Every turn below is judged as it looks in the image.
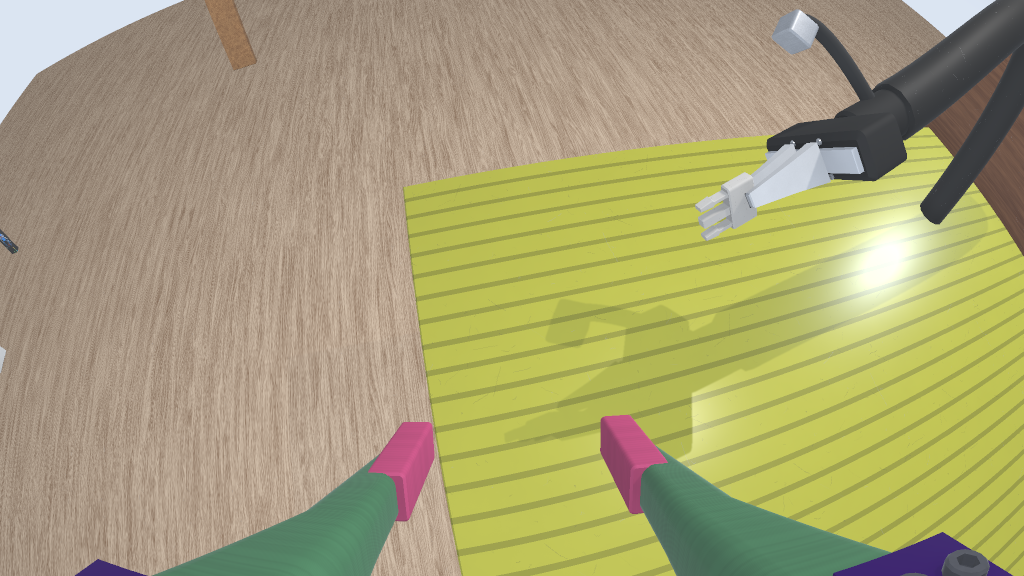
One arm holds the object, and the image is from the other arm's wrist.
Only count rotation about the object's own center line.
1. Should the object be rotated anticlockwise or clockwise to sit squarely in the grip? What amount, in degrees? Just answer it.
anticlockwise, 26°
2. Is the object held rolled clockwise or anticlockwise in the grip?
clockwise
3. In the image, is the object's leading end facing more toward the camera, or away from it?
toward
